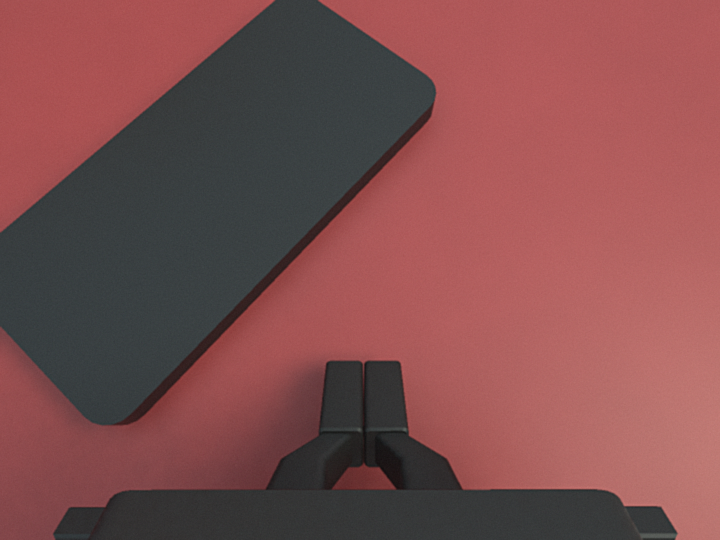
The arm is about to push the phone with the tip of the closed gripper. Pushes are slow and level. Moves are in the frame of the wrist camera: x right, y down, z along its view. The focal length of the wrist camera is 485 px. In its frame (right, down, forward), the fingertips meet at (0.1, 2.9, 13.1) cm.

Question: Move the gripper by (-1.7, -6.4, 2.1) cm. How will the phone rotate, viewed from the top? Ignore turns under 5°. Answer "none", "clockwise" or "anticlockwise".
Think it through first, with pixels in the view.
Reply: The push goes from (363, 377) to (308, 158).
In the view, it goes mostly up.
The center of mass is at (218, 182).
The push's line passes right of the center of mass.
Pushing up, right of the center of mass, turns it counterclockwise.
Answer: anticlockwise

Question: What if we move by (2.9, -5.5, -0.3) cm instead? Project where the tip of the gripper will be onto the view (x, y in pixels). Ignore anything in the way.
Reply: (474, 170)
